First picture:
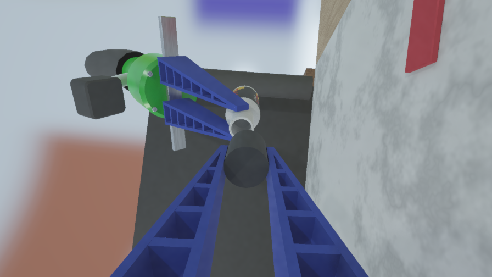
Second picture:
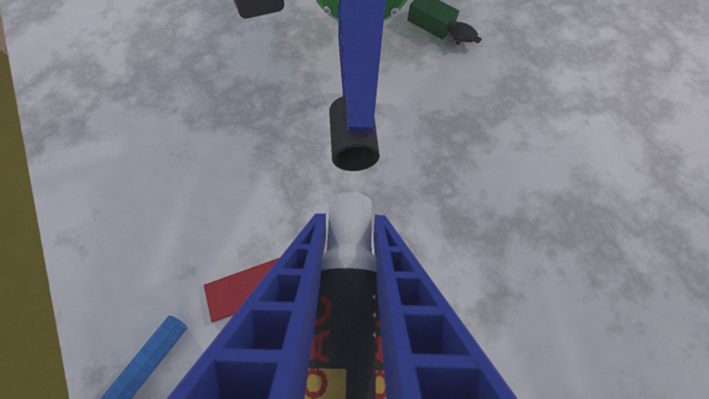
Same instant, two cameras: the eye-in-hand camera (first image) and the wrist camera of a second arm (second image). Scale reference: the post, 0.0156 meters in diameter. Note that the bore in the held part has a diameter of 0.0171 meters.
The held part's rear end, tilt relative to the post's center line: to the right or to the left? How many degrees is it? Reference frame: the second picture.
5° left
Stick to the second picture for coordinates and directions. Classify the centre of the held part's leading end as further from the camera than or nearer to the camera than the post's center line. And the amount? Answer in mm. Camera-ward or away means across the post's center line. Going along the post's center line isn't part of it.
4 mm further
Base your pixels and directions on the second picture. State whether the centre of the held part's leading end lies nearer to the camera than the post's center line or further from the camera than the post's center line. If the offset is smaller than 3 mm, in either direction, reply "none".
Further
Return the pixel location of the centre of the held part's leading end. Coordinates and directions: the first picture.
[247, 147]
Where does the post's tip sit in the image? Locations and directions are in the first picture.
[241, 128]
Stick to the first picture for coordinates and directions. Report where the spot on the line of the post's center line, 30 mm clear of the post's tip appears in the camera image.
[239, 150]
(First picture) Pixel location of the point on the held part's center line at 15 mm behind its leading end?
[246, 158]
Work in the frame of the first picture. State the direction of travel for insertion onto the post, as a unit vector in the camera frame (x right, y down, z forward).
[0.04, -0.42, 0.91]
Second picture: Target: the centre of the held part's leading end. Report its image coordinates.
[355, 159]
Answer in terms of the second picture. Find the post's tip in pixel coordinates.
[350, 202]
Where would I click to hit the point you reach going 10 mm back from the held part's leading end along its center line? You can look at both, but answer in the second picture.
[354, 139]
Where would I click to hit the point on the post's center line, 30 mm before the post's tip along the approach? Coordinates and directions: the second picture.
[352, 137]
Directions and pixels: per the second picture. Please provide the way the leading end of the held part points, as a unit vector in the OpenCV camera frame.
[0.07, 0.89, -0.44]
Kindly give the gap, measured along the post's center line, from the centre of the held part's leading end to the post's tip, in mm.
22
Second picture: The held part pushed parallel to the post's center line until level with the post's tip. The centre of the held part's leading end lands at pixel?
[354, 207]
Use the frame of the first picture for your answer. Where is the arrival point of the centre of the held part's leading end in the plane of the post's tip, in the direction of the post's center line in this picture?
[247, 131]
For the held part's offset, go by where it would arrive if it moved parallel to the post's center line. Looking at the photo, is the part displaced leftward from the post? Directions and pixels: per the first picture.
No
